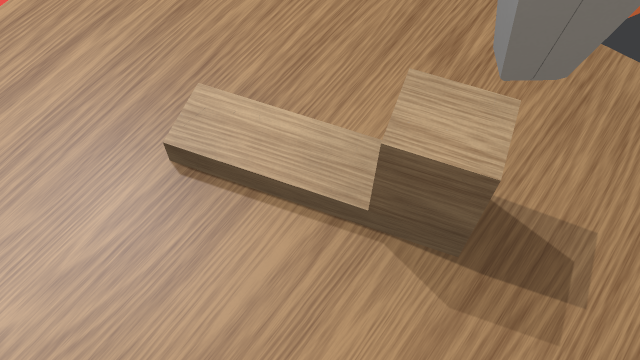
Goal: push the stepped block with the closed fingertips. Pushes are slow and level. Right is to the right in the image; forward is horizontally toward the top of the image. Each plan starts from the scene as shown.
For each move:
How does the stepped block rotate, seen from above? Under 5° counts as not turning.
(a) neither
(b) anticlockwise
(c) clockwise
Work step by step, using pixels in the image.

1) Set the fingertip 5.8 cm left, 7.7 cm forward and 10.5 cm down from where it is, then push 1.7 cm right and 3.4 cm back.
Center of mass: (377, 162)
Path: (275, 87) to (317, 157)
Looking along the push, its line passes 1.4 cm right of the center of mass.
Pushing on the right turns it counterclockwise.
Answer: b

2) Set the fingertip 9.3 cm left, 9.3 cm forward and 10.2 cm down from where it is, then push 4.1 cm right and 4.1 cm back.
Center of mass: (377, 162)
Path: (193, 52) to (290, 135)
Looking along the push, its line passes 0.9 cm right of the center of mass.
Pushing on the right turns it counterclockwise.
Answer: b
